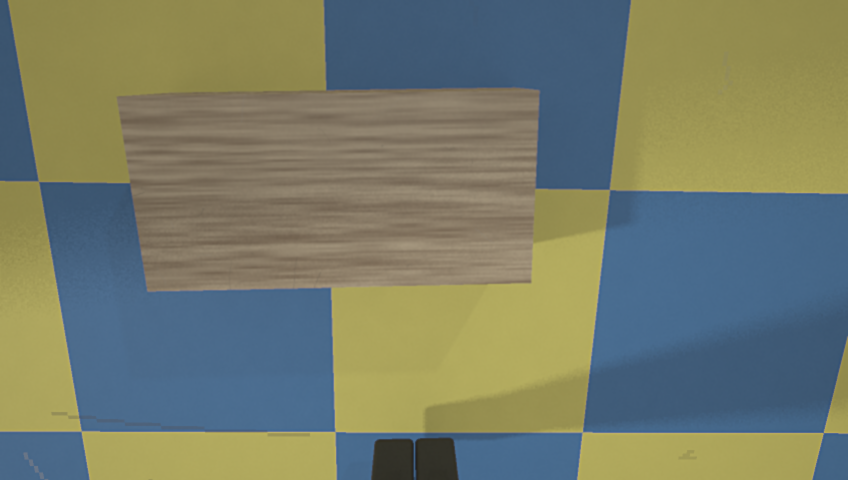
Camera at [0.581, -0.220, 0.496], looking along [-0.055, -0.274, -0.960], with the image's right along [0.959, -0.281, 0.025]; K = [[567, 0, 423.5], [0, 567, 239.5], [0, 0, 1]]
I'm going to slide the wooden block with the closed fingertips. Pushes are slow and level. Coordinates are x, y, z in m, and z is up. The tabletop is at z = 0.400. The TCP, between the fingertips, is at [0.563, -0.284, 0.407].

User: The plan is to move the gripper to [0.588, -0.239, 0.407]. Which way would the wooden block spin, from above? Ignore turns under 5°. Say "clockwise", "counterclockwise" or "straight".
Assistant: counterclockwise
